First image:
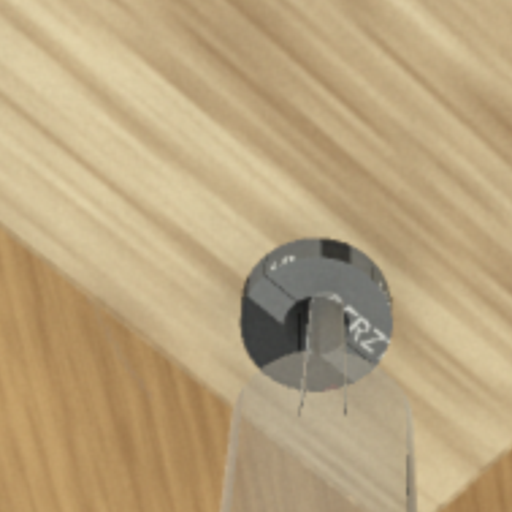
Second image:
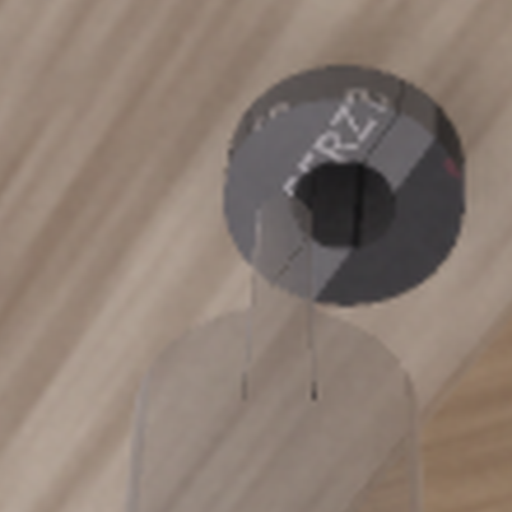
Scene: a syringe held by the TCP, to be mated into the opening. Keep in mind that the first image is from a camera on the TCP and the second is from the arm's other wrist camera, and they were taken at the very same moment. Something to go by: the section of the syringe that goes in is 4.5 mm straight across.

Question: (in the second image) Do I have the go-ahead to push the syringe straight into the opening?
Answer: No. Tilt the syringe's back end 2° left, pivoting on its tip. Move the syringe 3.9 mm right. Then push it straight in.
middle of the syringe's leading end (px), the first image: [327, 306]
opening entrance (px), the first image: [316, 325]
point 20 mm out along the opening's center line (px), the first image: [317, 423]
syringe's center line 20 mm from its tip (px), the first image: [323, 410]
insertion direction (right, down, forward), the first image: [-0.05, -0.47, 0.88]
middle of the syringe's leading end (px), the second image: [284, 218]
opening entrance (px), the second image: [343, 205]
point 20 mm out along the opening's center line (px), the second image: [330, 371]
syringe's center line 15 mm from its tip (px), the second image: [280, 346]
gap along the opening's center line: 2.5 mm
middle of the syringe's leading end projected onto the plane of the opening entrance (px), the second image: [286, 199]
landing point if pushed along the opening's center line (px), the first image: [326, 295]

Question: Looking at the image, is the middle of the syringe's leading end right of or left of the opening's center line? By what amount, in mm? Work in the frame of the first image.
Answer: 1.2 mm right

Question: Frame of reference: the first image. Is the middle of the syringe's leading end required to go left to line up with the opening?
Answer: yes

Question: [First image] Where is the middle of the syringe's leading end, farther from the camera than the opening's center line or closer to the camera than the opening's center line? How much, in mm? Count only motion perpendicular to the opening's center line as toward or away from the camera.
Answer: 3.7 mm closer

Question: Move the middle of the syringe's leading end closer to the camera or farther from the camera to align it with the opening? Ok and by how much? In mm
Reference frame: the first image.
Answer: 3.7 mm farther
